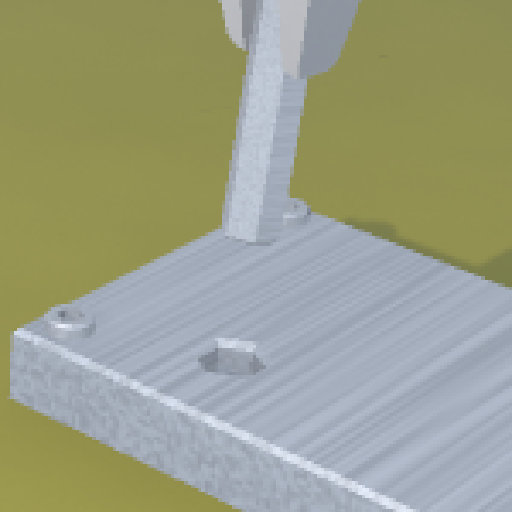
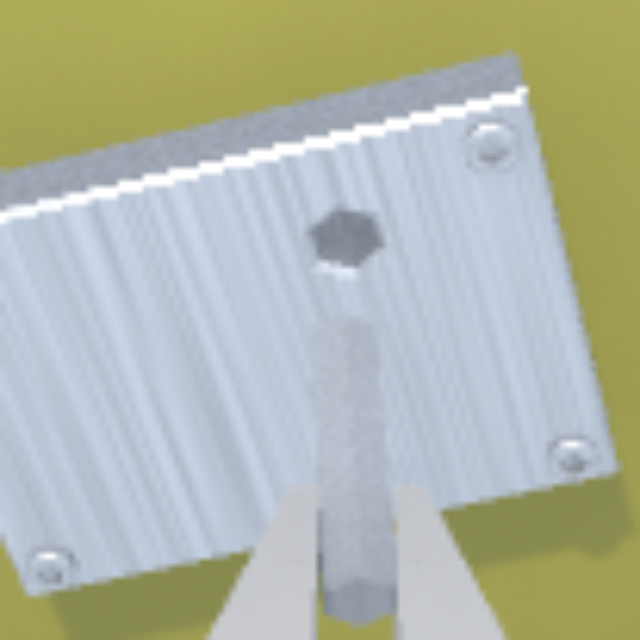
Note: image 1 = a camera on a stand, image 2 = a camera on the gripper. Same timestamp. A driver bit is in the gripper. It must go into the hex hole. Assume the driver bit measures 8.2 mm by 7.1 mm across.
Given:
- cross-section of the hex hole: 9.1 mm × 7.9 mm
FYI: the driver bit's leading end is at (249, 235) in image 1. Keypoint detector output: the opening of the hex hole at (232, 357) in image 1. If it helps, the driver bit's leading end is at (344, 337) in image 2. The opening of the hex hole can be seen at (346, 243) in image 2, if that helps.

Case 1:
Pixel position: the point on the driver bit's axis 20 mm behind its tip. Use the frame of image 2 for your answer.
(352, 472)
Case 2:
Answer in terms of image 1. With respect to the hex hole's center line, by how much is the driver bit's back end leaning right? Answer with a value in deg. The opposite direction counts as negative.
4
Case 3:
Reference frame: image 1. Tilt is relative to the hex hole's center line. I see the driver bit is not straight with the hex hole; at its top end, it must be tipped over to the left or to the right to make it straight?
It must be tipped to the left.
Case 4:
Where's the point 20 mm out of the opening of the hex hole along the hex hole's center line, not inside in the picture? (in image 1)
(245, 221)
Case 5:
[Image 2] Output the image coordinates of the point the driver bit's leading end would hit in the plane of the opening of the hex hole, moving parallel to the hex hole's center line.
(343, 247)
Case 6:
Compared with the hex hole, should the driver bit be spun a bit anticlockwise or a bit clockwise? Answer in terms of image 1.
anticlockwise
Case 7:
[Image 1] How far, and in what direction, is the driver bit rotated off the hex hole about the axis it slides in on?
15 degrees clockwise
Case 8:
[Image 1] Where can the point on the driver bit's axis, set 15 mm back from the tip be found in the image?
(268, 125)
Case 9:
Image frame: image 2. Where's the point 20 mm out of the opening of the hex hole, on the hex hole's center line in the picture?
(348, 343)
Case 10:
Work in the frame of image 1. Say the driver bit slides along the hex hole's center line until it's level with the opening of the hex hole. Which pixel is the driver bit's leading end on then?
(238, 357)
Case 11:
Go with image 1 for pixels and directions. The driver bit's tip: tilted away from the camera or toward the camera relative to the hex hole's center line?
Toward
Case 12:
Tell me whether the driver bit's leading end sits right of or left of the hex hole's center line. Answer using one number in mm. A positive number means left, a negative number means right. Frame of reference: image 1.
-1
